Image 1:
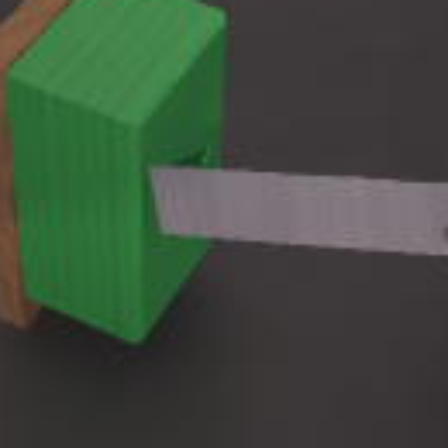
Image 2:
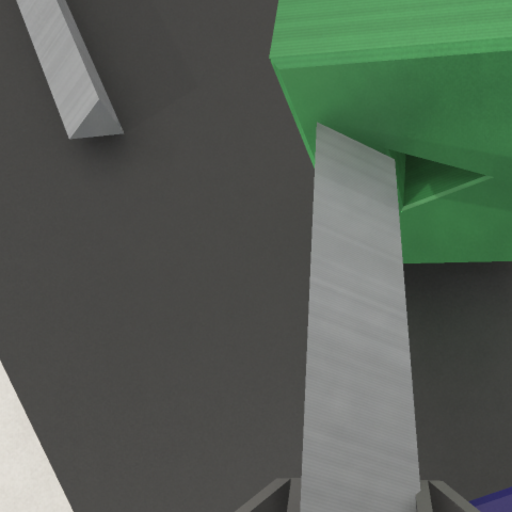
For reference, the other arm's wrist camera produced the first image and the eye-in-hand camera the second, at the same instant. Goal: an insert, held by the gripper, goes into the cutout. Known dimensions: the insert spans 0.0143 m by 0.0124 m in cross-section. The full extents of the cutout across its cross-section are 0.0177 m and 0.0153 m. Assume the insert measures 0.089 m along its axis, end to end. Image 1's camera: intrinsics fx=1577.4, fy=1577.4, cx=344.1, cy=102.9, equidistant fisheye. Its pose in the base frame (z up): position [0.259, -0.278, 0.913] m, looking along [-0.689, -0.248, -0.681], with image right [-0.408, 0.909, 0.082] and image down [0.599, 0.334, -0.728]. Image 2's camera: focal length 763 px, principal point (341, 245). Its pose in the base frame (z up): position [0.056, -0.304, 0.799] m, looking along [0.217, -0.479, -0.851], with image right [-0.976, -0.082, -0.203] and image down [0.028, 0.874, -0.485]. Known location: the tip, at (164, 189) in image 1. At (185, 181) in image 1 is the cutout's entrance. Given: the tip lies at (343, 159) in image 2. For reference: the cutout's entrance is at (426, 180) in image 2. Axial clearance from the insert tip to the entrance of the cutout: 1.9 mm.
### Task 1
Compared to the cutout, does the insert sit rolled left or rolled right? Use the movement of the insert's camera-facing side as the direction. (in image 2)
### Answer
right
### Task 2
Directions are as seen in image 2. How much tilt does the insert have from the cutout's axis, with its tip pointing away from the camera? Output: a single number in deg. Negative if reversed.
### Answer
17
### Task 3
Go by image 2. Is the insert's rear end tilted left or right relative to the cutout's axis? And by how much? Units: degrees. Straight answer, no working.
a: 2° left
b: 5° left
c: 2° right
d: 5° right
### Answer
d
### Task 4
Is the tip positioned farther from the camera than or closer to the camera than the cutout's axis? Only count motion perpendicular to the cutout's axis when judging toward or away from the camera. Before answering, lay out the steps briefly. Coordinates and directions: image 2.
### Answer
Image 2: tip at (343, 159), cutout at (426, 180)
Image 1: tip at (164, 189), cutout at (185, 181)
Let g be the gap along the axis, d the offset away from image 2's camera, and s the offset to the right in image 2
s ≈ -13.8 mm
In image 2 it looks -3.1 mm out along the axis: 0.83 g + 0.56 d + 0.04 s = -3.1
In image 1 it looks 2.8 mm across the axis (down is positive): 0.78 d - 0.62 s = 2.8
Solving: g = 1.9 mm, d = -7.4 mm
=> closer
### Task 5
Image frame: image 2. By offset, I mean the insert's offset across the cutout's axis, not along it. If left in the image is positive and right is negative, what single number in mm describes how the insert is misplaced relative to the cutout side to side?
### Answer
+13.8 mm
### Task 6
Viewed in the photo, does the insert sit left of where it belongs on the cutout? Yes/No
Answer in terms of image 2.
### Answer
Yes
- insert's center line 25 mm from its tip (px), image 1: (290, 197)
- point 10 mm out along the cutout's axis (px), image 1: (231, 199)
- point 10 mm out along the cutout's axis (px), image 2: (424, 231)
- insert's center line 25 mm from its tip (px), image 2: (343, 271)
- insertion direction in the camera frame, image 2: [0.08, -0.87, 0.48]
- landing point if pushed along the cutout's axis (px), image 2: (344, 149)
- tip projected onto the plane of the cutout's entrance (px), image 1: (155, 185)
